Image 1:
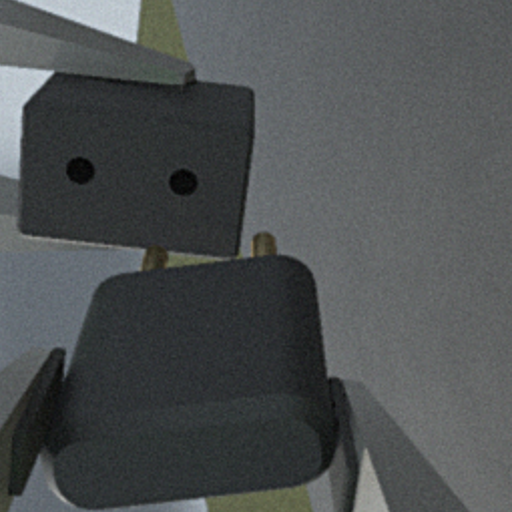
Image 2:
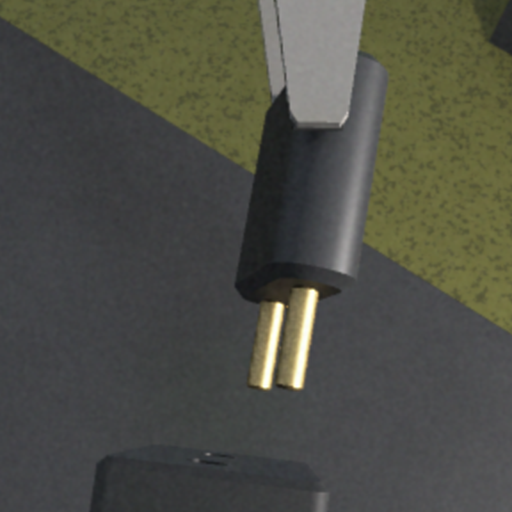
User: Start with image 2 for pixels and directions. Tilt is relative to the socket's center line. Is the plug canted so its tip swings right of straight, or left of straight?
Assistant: Left

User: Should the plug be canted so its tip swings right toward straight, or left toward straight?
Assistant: Right

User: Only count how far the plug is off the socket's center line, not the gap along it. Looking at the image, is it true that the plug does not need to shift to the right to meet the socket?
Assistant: Yes

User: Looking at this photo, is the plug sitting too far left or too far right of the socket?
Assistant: It's sitting too far right.

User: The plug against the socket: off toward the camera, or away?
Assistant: away

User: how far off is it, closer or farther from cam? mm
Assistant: farther, 16 mm

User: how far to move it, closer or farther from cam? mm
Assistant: closer, 16 mm
